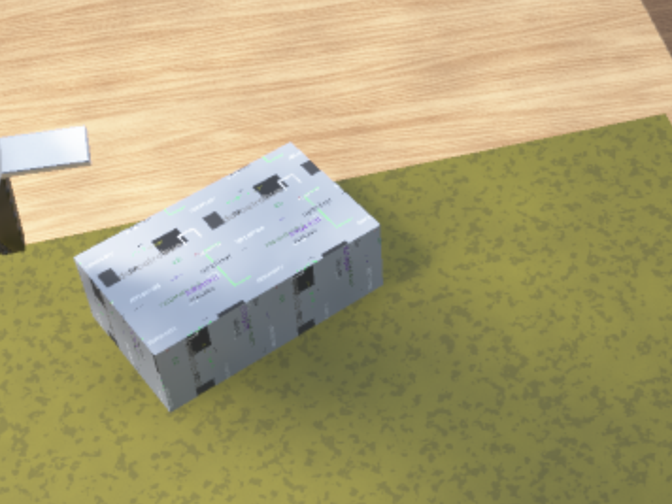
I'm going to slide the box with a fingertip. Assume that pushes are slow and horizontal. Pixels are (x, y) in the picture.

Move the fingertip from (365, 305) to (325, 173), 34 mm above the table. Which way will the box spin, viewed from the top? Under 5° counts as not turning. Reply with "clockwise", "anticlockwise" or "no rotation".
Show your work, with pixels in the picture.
In the picture, it goes mostly up.
The center of mass is at (233, 271). Projected to the push's height, it's at (230, 257).
The push's line passes right of the center of mass.
Pushing up, right of the center of mass, turns it counterclockwise.
Answer: anticlockwise
